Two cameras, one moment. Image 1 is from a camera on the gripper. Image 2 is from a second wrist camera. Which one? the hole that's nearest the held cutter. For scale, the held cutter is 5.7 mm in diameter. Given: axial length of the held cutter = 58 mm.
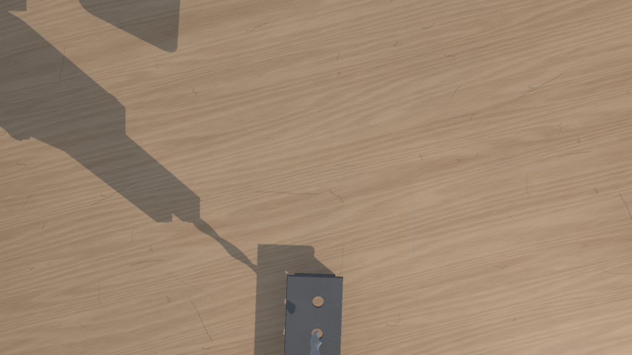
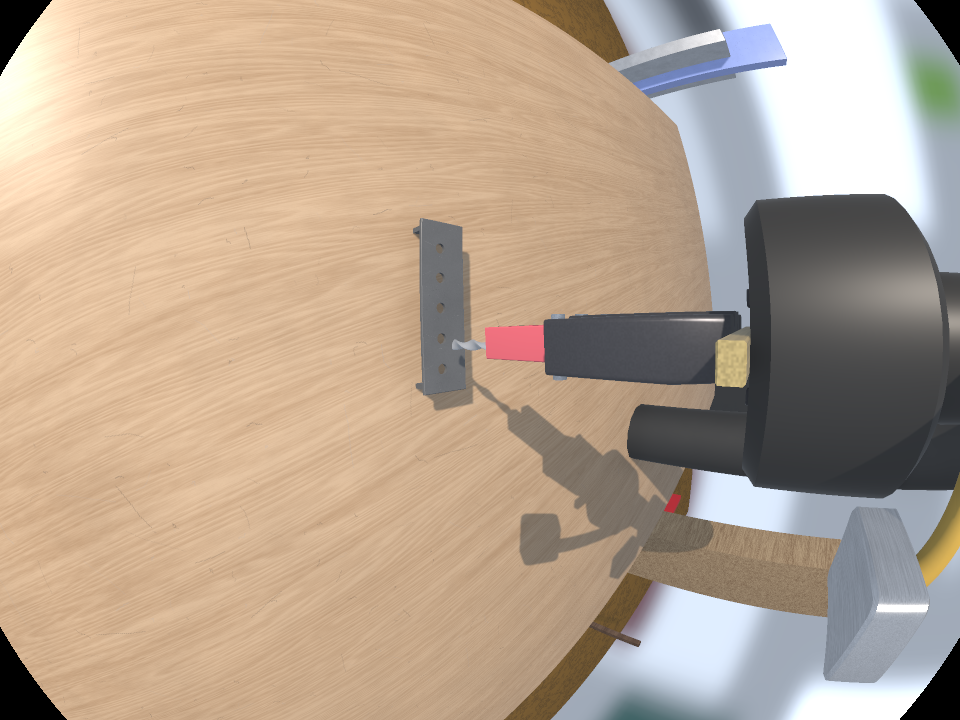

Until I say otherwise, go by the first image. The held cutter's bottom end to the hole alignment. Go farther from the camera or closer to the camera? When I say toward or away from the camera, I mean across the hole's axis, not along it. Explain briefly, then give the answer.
The first image: leading end at (316, 335), hole at (317, 334)
The second image: leading end at (453, 344), hole at (441, 338)
Let g be the gap along the axis, d the offset away from the first image's camera, and s the offset to the right in the first image
s ≈ -0.5 mm
In the first image it looks 0.6 mm out along the axis: 0.38 g + 0.93 d = 0.6
In the second image it looks 6.6 mm out along the axis: 0.6 g - 0.05 d - 0.8 s = 6.6
Solving: g = 10.0 mm, d = -3.5 mm
=> farther
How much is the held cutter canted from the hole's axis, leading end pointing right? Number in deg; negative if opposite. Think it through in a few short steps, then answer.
Leading end at (316, 335)
10 mm back along its center line: (316, 344)
If it were straight, that would be at (316, 344)
The difference has a component of 0.0 px left
At about 2.08 px/mm, that's 0.0 / 2.08 = 0.0 mm
Its back end leans asin(0.0 / 10) = 0° that way
=> 0
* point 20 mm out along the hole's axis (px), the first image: (317, 351)
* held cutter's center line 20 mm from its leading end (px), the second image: (478, 344)
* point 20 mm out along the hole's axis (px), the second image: (464, 338)
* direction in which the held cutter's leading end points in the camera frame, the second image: [-0.69, -0.02, 0.73]
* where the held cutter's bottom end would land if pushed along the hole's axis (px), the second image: (442, 344)
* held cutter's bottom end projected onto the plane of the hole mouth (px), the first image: (316, 328)
